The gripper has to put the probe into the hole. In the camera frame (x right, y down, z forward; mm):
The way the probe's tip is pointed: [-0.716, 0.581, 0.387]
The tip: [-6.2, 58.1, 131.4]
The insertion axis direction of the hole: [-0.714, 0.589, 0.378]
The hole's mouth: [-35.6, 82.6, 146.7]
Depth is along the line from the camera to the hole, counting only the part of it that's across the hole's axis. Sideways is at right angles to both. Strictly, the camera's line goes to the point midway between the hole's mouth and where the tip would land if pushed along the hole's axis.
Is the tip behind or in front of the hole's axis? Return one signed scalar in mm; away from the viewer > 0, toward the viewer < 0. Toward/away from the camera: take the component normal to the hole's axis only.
0.2
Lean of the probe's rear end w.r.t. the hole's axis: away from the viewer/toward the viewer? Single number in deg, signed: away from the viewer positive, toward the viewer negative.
0
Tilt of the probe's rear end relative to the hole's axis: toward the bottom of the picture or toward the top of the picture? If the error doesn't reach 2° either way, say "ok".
ok
